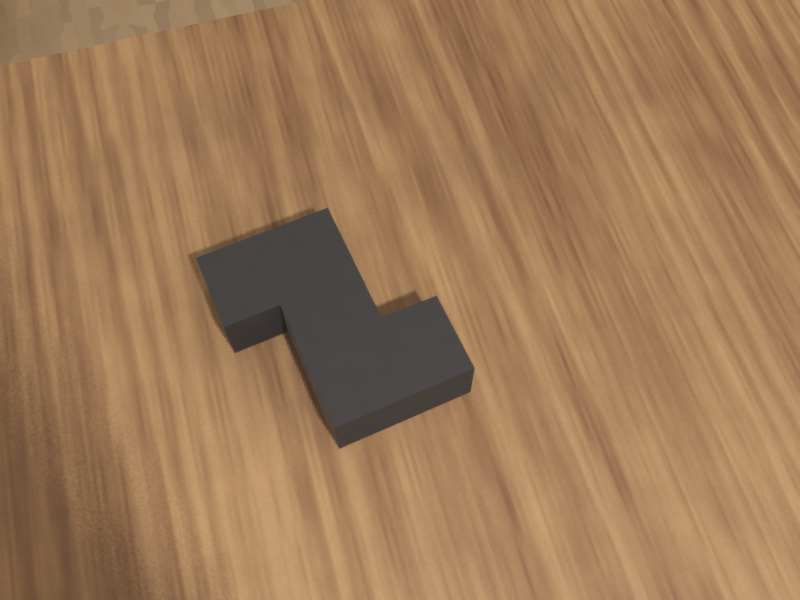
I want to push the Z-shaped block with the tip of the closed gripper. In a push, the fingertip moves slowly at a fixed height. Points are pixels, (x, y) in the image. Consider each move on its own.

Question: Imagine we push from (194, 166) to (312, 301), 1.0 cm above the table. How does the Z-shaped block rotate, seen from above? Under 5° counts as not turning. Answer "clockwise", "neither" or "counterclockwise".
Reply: neither

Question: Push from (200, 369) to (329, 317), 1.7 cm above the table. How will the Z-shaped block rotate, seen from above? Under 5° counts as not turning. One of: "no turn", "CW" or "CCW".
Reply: no turn

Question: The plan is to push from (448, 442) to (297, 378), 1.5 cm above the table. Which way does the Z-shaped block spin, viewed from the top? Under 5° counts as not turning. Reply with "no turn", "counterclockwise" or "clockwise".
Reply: clockwise

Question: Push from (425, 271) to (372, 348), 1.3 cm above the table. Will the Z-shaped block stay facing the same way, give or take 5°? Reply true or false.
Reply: false

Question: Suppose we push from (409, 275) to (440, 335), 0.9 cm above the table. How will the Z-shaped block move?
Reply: It slides, and turns clockwise by about 15° (seen from above).

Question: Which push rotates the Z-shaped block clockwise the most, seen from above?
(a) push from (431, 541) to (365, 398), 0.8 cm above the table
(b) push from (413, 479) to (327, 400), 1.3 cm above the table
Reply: (b)

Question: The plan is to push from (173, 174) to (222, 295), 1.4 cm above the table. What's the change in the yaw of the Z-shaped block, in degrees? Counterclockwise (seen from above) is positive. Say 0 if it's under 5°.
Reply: 10

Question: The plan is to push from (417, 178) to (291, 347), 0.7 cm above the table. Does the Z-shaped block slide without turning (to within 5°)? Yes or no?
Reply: No

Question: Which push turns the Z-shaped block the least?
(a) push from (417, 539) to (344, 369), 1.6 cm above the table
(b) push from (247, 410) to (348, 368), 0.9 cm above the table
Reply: (a)

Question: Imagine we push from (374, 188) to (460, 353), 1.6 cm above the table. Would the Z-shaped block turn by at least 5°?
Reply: Yes
